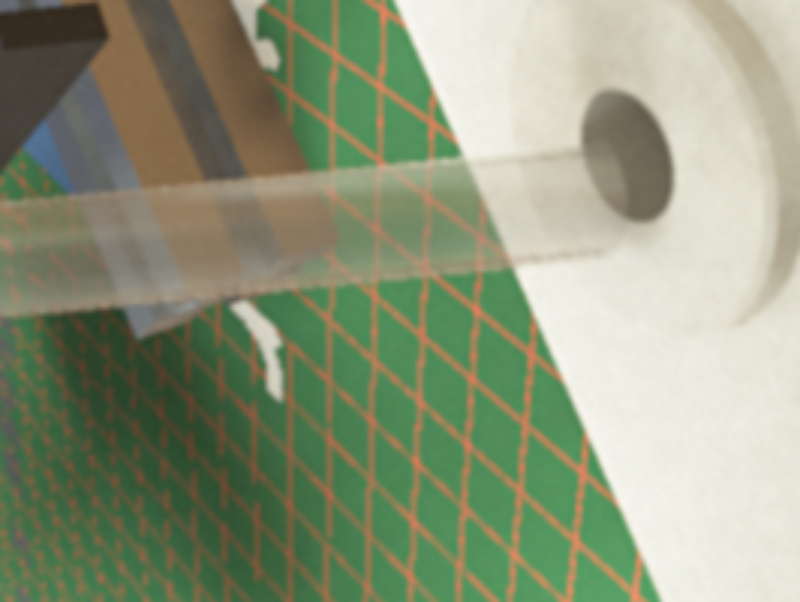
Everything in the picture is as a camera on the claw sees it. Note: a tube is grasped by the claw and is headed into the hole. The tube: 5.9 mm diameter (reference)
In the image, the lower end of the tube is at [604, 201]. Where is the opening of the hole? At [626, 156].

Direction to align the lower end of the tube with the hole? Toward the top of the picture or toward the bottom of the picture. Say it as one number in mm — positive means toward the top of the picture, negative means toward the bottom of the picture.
1.8

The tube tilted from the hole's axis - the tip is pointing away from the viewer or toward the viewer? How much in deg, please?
Toward, 12 deg

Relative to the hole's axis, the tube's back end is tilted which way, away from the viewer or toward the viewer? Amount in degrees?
Away, 12 deg

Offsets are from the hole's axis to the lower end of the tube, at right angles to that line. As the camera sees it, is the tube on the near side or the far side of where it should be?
the far side

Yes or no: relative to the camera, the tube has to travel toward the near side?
Yes

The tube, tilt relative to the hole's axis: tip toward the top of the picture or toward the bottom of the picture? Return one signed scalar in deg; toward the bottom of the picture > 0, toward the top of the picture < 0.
14

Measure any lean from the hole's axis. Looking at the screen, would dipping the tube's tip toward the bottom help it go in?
No
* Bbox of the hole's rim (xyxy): [580, 88, 675, 223]
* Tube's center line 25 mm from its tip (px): [122, 248]
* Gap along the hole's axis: 1.4 mm
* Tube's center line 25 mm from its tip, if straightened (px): [175, 353]
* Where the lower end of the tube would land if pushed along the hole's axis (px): [627, 193]
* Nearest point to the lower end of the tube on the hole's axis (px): [602, 164]
